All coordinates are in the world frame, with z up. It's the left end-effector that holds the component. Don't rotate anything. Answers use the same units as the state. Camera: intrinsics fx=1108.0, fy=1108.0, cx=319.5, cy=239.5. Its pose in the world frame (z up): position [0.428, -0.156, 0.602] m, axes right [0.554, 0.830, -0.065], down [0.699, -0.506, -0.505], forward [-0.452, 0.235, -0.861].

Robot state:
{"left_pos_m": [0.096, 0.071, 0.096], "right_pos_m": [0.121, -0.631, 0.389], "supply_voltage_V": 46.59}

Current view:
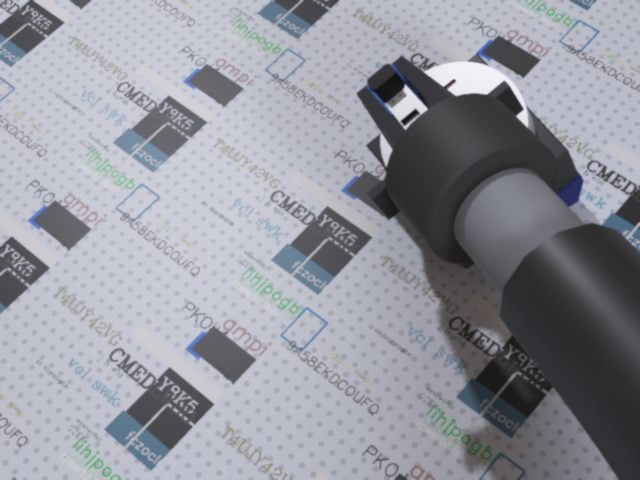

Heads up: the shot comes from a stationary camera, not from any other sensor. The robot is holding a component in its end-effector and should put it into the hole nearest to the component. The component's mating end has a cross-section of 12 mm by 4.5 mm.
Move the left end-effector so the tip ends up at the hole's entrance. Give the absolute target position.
[0.096, 0.080, 0.072]
